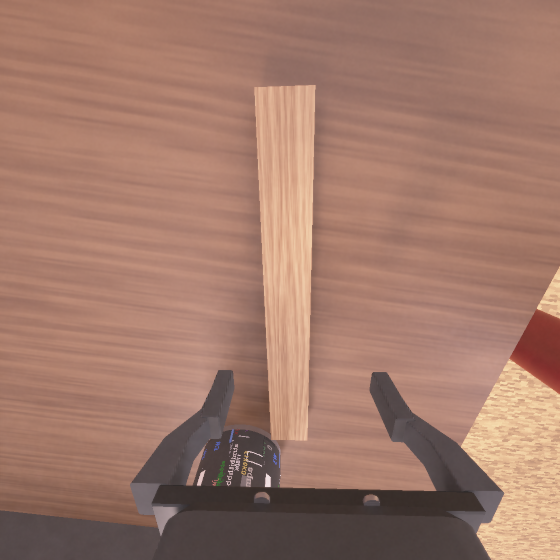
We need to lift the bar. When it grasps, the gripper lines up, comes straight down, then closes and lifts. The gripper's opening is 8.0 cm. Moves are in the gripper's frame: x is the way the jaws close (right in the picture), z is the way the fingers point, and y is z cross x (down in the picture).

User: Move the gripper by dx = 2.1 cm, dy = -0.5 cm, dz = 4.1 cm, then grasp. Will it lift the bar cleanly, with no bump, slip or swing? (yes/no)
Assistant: no

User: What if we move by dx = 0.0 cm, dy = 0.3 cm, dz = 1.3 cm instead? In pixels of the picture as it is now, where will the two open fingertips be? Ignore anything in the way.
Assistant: (238, 369) and (362, 370)

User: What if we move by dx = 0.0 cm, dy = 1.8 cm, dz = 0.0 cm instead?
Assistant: (236, 403) and (367, 405)

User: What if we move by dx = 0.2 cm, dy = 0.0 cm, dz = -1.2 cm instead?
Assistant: (233, 395) and (381, 397)

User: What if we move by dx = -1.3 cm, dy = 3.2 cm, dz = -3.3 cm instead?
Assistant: (198, 477) and (357, 481)

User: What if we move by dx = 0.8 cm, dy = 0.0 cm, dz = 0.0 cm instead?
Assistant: (247, 379) and (383, 381)

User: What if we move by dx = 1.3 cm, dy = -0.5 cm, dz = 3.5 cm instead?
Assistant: (260, 338) and (371, 339)

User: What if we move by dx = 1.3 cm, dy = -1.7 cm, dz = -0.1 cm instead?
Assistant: (253, 357) and (396, 358)
